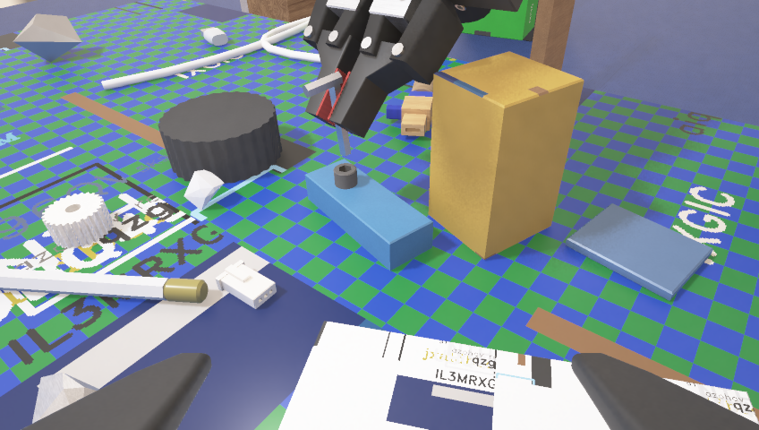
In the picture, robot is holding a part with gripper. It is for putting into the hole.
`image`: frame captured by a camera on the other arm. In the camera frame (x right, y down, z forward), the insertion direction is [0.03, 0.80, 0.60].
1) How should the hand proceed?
Tilt the part's tail end 4 deg right and 7 deg farther from the camera, pivoting on its tip. Twist it 2 deg counterclockwise, as seen from its tail end. Shift the part 0.8 mm left and 2.2 mm closer to the camera. Then guide it straight in.
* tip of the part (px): [345, 152]
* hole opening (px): [345, 168]
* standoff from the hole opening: 6.1 mm
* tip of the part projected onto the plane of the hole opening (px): [346, 165]
